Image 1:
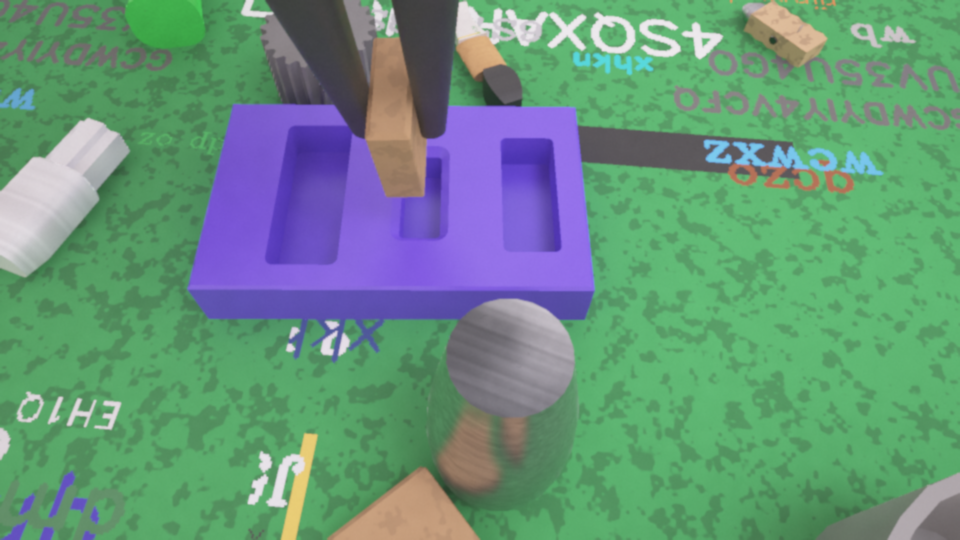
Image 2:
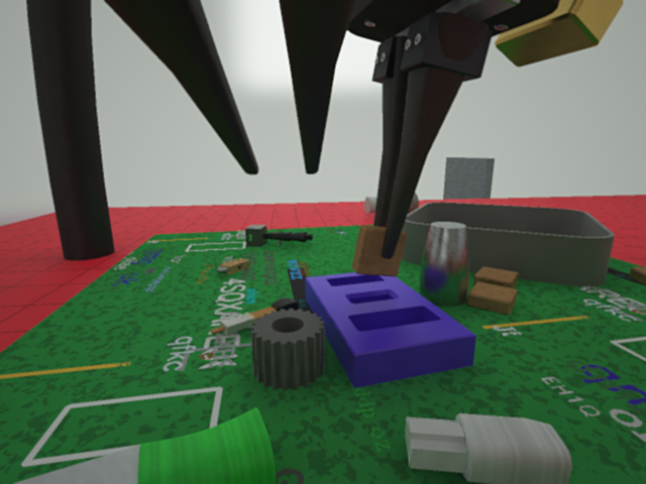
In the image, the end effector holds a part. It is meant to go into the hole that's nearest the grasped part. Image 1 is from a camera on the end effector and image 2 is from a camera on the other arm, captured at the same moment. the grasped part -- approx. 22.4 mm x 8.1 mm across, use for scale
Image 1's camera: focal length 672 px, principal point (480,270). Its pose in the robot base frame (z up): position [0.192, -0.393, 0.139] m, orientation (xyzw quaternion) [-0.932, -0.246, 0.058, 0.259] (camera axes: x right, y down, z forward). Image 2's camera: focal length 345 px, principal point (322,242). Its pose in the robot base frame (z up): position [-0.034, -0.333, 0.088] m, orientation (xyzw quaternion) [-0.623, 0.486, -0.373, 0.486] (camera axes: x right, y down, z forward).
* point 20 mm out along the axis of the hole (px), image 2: (373,259)
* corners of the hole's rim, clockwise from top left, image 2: (347,295), (388,290), (396,297), (353,302)
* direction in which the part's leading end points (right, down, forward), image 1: [0.04, 0.36, 0.93]
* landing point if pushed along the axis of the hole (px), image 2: (373,297)
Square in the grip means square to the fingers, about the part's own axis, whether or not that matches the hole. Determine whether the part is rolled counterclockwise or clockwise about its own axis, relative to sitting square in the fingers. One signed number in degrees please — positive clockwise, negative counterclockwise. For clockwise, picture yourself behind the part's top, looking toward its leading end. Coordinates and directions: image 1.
0
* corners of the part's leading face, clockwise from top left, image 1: (395,110), (426,110), (421,196), (389,196)
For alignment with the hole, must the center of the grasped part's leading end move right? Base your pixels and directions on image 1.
yes
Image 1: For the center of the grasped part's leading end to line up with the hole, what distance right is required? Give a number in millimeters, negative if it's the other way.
1.9
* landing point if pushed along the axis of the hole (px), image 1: (412,191)
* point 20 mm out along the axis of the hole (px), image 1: (415,131)
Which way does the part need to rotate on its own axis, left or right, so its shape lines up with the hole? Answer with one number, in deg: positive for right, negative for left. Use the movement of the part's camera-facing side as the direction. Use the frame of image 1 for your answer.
1
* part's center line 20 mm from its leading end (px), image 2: (382,235)
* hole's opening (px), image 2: (372,296)
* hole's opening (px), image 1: (420,191)
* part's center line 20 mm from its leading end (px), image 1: (393,96)
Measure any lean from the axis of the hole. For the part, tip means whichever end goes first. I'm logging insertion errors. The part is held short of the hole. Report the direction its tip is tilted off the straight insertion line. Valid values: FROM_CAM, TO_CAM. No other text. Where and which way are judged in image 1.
FROM_CAM
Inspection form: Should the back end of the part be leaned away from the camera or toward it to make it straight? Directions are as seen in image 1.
The back end should be leaned 9° away from the camera.
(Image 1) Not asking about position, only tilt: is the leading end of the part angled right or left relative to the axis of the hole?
right
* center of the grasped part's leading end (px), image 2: (374,273)
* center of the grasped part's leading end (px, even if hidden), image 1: (408,152)
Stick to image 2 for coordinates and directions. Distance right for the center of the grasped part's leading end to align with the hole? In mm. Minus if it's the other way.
-0.8
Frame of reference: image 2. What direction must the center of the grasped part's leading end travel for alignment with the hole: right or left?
left
